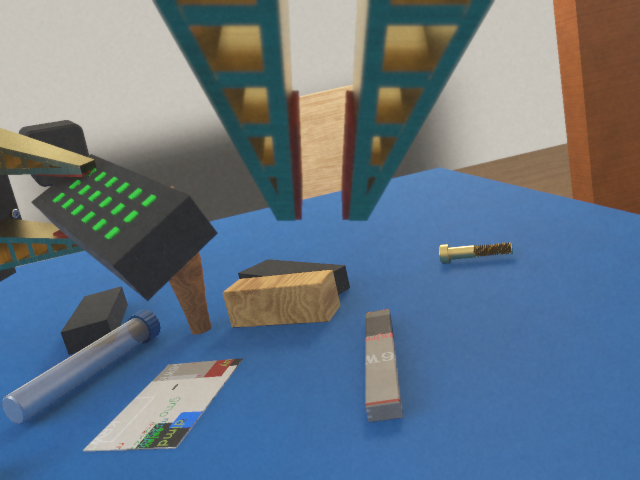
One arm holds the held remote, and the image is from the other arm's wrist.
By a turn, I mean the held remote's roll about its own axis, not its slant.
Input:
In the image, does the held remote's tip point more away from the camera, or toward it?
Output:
toward
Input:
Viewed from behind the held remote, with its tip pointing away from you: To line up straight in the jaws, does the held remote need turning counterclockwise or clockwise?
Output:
counterclockwise
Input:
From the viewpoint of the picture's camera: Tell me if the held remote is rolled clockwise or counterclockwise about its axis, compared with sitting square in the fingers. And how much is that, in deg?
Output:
26.6° counterclockwise
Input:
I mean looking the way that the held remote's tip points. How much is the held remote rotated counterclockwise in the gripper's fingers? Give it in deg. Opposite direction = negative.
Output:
-26.6
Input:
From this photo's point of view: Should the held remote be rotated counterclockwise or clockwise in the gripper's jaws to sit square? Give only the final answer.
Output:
clockwise
